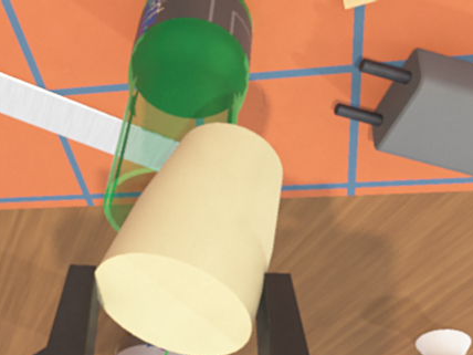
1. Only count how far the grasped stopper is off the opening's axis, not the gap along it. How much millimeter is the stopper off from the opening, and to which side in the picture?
13.8 mm to the right

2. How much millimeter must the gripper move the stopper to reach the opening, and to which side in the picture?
13.8 mm to the left

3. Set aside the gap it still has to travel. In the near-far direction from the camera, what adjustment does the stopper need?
Move it farther from the camera.

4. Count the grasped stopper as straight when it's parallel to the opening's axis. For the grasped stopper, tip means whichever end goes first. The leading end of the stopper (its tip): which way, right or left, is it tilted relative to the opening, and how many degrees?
Right, 12°

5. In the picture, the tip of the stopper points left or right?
right
